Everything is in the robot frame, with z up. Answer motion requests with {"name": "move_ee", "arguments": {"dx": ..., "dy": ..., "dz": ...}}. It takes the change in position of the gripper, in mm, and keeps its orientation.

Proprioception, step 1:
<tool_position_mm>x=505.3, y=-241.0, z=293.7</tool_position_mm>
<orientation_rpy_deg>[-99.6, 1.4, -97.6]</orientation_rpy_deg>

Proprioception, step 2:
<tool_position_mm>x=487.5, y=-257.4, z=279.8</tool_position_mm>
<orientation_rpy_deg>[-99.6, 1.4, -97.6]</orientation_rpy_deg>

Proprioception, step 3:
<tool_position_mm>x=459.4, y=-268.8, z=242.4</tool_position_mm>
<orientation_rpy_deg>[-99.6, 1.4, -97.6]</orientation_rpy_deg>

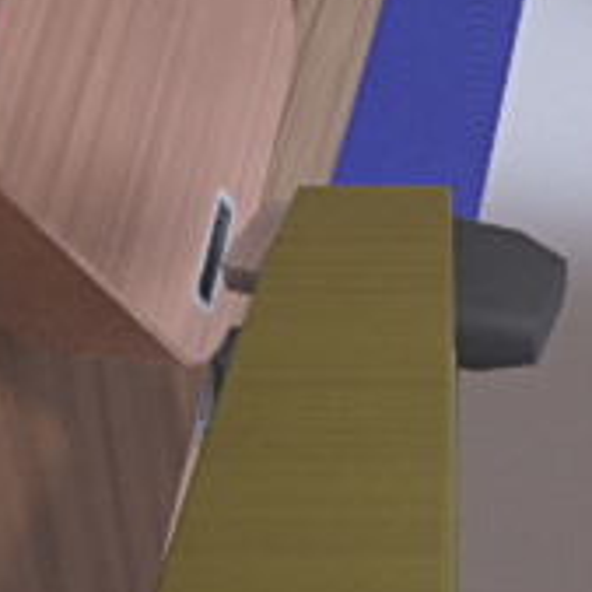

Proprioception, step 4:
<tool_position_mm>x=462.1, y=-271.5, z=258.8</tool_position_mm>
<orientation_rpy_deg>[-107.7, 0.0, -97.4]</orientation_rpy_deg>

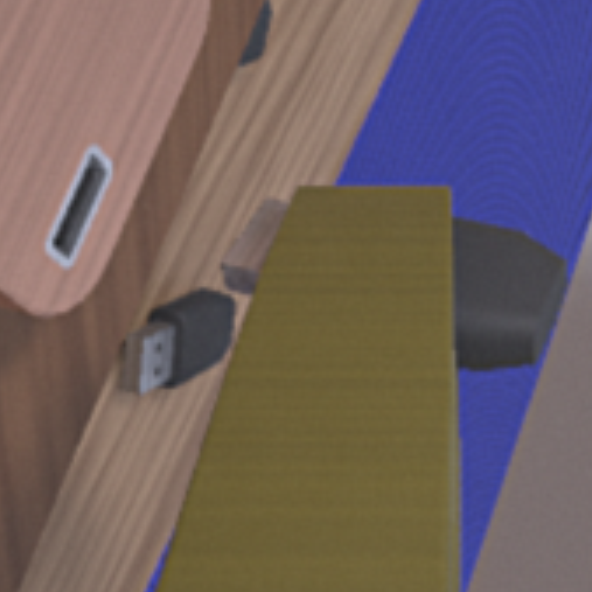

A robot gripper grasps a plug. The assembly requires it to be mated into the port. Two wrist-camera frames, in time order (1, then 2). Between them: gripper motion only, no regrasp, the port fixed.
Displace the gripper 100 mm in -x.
{"name": "move_ee", "arguments": {"dx": -100.0, "dy": 0.0, "dz": 0.0}}

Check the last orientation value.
[-107.7, 0.0, -97.4]
